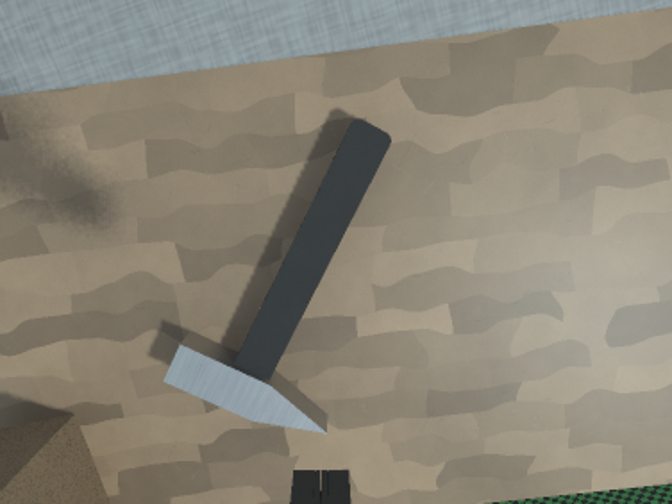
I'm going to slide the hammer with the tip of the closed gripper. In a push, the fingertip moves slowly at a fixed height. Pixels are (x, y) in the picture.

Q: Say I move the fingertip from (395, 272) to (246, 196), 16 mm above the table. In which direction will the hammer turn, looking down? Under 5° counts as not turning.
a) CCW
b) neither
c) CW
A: a
